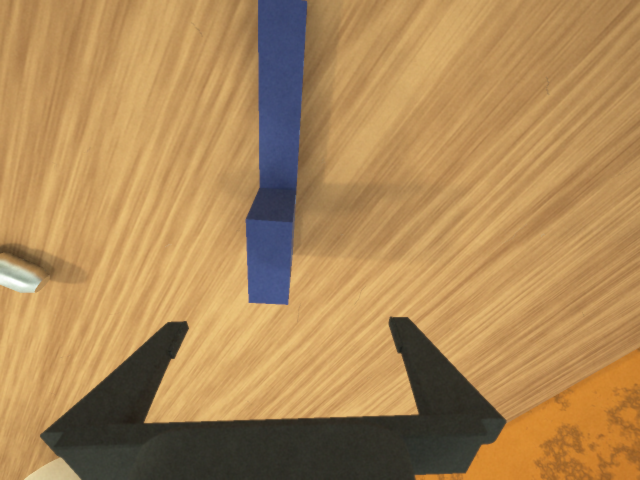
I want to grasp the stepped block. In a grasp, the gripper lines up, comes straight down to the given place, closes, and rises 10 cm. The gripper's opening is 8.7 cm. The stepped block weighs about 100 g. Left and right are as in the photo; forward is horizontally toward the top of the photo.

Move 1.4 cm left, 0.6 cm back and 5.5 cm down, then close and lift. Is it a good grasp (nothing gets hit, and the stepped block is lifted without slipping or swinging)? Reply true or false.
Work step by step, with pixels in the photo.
Open fingertips: [199, 263] and [342, 261]
Their height above the table: 5.3 cm
Way in: clear.
The fingers overlap it by 0.6 cm from their tips.
Width at the pads: 2.5 cm
Once gripped, the pads press on it about 5° from head-on.
Weight: about 100 g
Center of mass: [275, 212], 2.1 cm horizontally from the middle of where it's gripped
The pads can hold that.
Answer: true

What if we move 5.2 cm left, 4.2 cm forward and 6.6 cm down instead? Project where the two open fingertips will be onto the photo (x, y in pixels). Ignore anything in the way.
[119, 181] and [277, 180]

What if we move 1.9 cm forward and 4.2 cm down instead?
[209, 237] and [374, 235]

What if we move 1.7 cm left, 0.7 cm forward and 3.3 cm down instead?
[174, 266] and [342, 263]

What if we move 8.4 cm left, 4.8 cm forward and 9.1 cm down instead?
[86, 159] and [229, 159]

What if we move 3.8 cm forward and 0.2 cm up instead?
[161, 252] and [402, 248]

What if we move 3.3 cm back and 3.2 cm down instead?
[220, 324] and [369, 320]
